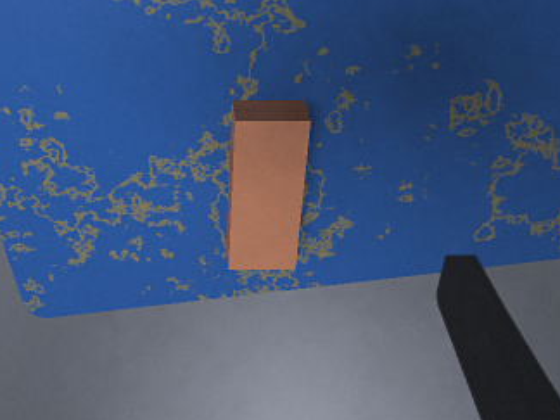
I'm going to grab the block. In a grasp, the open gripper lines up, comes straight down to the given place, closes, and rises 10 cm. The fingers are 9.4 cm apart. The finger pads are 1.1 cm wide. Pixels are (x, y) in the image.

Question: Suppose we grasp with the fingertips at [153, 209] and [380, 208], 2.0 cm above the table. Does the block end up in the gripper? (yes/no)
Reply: no
